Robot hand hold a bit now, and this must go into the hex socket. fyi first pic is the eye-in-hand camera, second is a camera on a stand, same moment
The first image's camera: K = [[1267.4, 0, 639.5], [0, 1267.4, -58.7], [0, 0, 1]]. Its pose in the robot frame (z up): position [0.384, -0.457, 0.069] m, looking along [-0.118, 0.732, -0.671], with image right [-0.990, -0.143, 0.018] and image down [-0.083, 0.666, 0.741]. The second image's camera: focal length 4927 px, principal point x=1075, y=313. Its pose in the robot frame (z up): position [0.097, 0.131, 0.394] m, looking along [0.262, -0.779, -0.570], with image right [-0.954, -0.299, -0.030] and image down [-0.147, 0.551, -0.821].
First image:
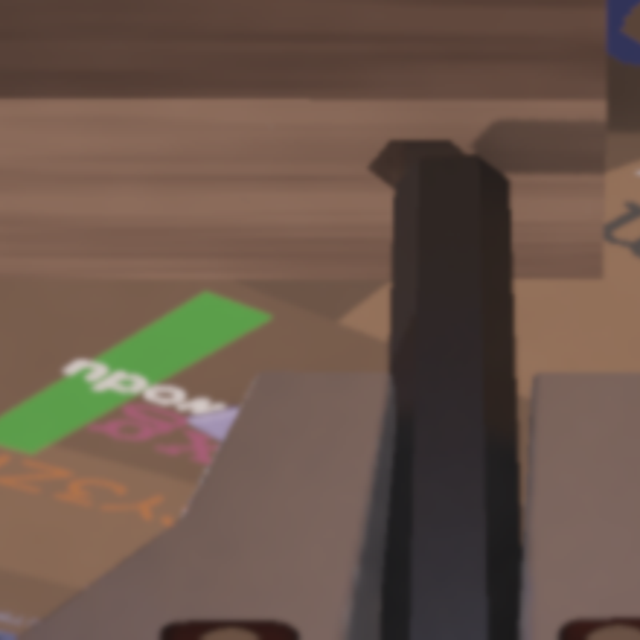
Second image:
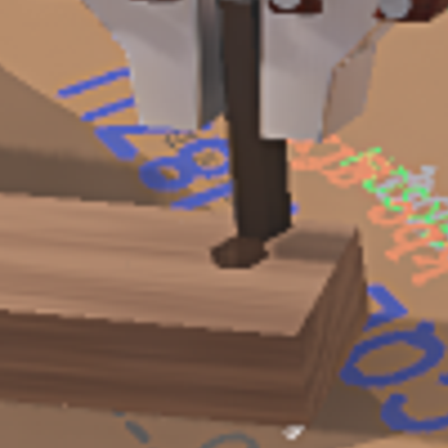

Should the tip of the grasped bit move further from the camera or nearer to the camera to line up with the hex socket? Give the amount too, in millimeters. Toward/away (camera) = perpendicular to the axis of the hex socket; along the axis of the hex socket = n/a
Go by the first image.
3 mm further
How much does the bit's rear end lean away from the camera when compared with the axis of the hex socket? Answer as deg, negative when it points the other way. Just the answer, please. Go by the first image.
+1.6
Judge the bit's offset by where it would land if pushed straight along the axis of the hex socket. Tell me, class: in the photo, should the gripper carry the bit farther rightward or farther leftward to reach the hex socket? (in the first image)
It should carry it farther leftward.
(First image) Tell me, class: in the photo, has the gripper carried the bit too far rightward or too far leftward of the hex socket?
It has carried it too far rightward.
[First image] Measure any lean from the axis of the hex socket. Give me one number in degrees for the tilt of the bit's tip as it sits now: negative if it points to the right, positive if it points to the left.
+4.8°
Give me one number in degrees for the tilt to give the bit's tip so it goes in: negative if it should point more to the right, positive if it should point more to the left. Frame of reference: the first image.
-4.8°
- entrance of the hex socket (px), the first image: x=425, y=168
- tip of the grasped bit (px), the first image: x=452, y=177
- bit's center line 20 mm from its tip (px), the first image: x=452, y=448
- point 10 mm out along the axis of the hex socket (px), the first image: x=412, y=286
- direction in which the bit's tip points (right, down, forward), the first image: [-0.10, -0.77, 0.64]
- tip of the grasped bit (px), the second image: x=262, y=226
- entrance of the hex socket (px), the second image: x=240, y=252
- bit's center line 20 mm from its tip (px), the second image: x=254, y=108
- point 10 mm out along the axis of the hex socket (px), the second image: x=231, y=192
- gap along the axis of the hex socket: 3 mm
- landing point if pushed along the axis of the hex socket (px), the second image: x=265, y=241
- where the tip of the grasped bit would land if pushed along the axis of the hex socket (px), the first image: x=455, y=147
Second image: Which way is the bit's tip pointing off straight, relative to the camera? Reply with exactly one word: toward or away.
away
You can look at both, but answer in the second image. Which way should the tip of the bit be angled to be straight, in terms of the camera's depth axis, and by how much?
Toward the camera, 3.9°
